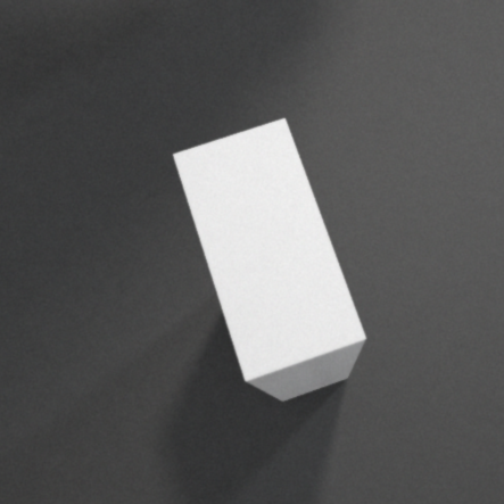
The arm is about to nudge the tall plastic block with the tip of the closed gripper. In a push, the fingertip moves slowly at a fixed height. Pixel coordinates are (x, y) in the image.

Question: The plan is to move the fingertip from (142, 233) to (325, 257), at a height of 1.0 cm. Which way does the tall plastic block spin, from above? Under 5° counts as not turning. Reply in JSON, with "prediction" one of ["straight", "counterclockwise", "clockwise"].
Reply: {"prediction": "clockwise"}
